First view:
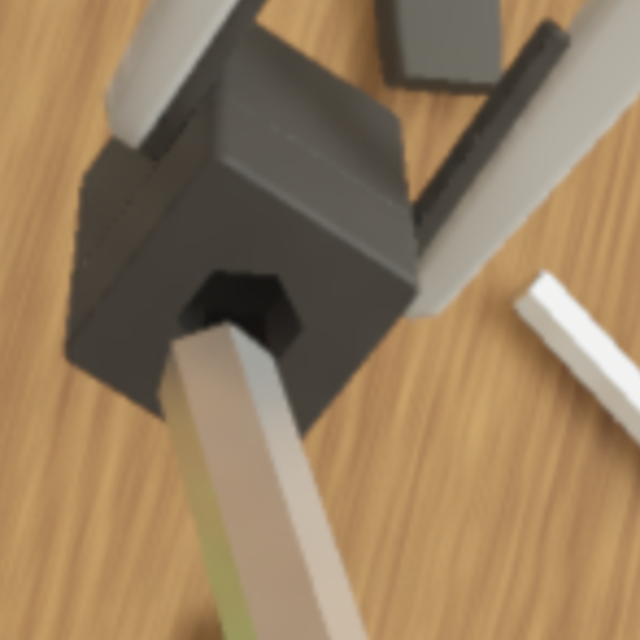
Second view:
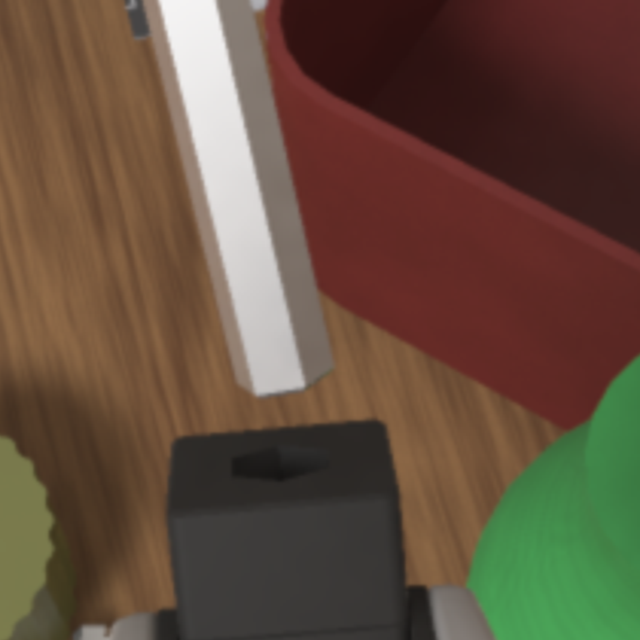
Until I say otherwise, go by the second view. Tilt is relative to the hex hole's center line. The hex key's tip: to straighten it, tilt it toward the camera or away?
Toward, by 4°.
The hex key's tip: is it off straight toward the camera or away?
Away, by 4°.
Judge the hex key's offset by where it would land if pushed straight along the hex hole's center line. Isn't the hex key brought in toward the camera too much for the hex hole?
No
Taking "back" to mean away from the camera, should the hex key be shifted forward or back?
forward
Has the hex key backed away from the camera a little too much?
Yes
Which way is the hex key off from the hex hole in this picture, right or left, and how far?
Right, 1.1 mm
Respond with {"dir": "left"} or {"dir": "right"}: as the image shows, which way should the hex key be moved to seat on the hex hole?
{"dir": "left"}
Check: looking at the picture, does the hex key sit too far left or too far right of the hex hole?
Too far right
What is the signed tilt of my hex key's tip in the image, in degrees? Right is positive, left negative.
8°
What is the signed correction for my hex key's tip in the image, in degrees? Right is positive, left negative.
-8°
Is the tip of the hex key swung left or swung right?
It's swung right.
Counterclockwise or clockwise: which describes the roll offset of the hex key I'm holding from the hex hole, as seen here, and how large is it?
Counterclockwise, 22°.
